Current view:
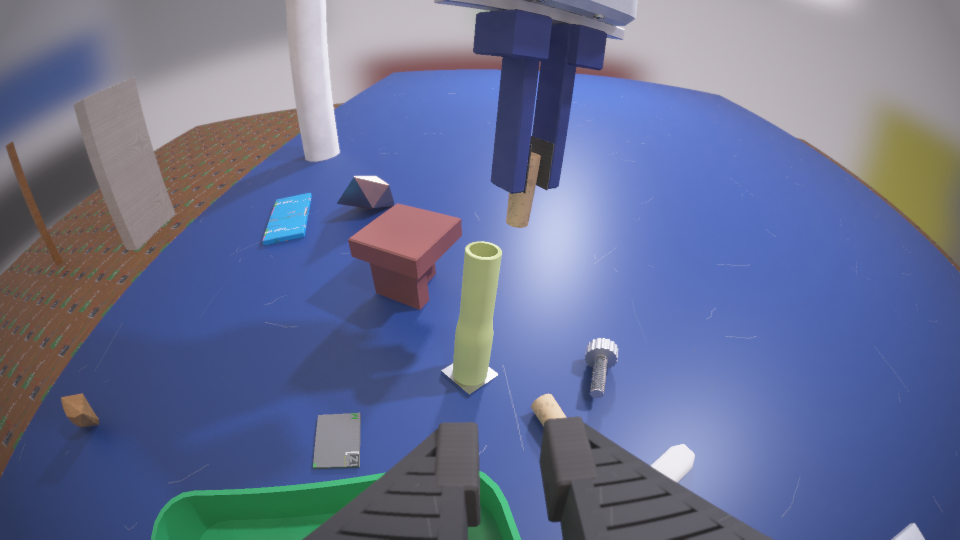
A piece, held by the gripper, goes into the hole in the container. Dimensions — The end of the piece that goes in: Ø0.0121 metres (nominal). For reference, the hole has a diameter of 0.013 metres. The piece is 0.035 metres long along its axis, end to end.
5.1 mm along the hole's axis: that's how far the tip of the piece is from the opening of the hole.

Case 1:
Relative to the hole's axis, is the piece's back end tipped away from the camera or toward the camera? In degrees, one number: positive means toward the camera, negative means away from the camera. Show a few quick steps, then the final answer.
If it were straight, the piece would be seen about 66° from end-on
It's seen about 66° from end-on
Its back end leans 66 - 66 = 0°
Answer: 0
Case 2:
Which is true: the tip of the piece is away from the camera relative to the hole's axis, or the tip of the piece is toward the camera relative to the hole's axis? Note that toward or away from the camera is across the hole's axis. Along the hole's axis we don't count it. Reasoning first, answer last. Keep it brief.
Leading end at x=517, y=222, hole at x=483, y=249
Gap along the axis ≈ 5.1 mm
Pushed straight in, it lands at x=515, y=232
Its miss has a component of 21.6 px away from the camera
Scale that way ≈ 0.96 px/mm
Offset = 21.6 / 0.96 = 22.5 mm
Answer: Away
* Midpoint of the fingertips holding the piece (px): x=525, y=186
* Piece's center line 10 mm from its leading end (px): x=519, y=204
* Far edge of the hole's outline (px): x=485, y=243
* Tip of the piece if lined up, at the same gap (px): x=484, y=239
